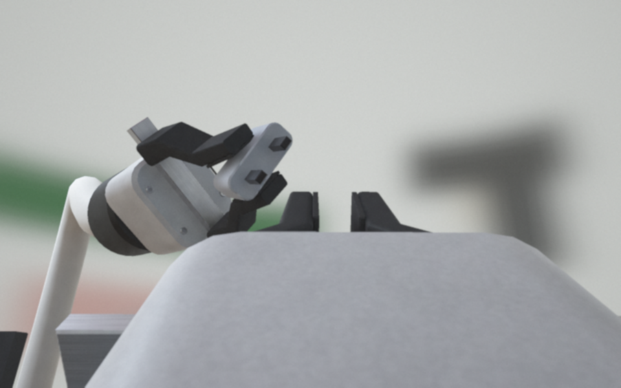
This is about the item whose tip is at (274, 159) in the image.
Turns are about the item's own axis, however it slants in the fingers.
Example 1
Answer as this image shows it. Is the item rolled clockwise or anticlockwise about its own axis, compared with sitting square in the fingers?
Anticlockwise
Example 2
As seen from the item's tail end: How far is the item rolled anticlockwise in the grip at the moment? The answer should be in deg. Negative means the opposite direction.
-15
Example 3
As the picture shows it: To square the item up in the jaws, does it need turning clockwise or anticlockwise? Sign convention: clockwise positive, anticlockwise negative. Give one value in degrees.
+15
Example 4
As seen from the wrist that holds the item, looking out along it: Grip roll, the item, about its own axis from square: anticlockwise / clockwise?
Clockwise
